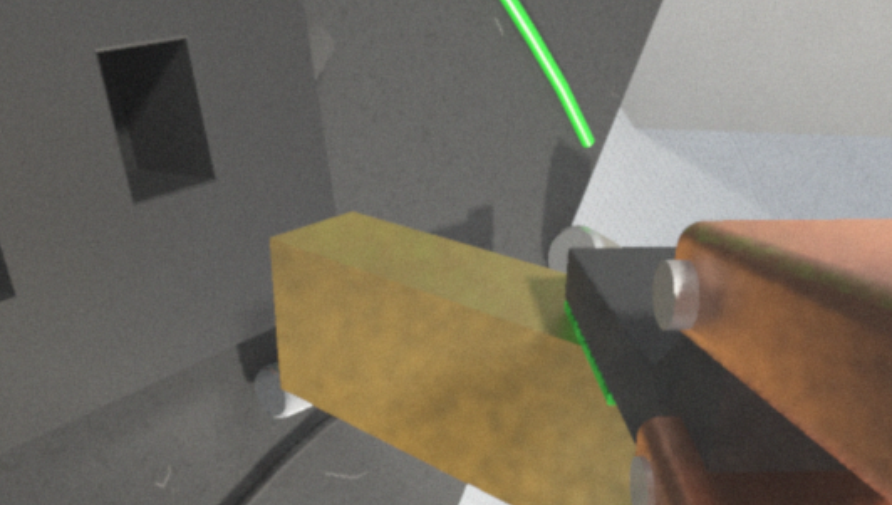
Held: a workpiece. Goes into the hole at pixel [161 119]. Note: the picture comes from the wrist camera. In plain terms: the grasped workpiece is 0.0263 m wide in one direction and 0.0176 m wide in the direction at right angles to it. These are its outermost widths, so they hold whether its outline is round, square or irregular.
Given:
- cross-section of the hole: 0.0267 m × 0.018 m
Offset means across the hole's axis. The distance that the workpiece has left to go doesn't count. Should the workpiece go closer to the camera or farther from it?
Closer
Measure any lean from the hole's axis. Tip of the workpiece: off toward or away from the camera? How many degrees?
Toward, 3°
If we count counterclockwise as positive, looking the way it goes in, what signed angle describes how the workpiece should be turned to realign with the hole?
3°
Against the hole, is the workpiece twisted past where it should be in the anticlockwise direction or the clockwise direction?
clockwise
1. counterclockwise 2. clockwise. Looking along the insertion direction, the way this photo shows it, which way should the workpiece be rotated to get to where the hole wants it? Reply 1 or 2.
1
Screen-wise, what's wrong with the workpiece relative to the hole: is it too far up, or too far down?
It's too far down on the screen.
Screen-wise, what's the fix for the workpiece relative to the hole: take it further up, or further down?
Take it further up on the screen.
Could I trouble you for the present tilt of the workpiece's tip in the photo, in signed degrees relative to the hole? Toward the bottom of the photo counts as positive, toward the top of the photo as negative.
-6°
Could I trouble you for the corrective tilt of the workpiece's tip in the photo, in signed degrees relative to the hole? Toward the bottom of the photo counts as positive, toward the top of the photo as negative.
+6°
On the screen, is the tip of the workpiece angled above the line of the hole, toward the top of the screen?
Yes
